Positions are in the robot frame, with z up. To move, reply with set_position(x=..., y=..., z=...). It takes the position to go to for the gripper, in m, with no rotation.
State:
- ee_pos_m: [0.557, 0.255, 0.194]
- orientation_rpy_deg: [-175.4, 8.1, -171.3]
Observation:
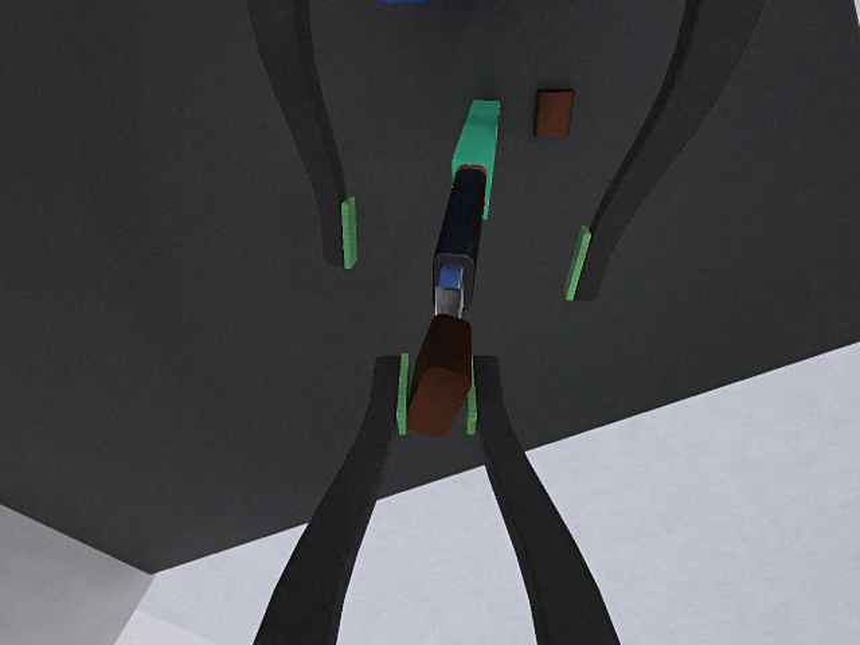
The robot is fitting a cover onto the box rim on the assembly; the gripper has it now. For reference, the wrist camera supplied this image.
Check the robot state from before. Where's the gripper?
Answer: [0.557, 0.255, 0.194]
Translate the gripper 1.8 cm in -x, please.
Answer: set_position(x=0.539, y=0.255, z=0.194)
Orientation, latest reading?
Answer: [-175.4, 8.1, -171.3]
